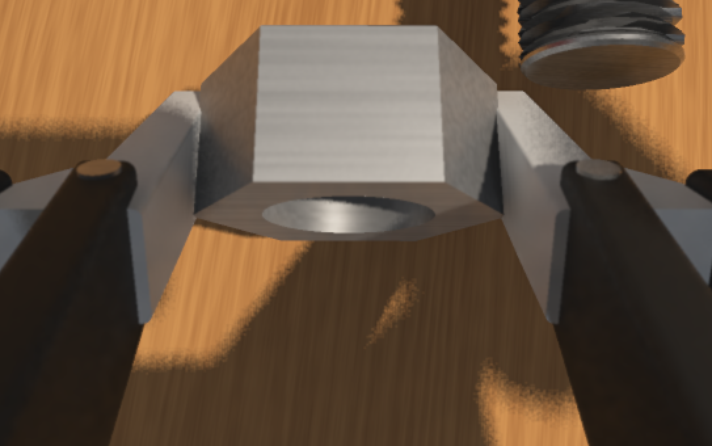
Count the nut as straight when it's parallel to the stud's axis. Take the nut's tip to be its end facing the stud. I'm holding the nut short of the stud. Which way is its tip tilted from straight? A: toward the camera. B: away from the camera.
B
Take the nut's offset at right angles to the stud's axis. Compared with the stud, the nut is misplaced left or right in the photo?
Left
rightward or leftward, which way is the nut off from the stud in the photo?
leftward
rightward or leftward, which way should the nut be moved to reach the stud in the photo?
rightward
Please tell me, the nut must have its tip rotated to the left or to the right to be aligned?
To the right.
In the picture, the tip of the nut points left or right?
left
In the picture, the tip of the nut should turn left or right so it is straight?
right
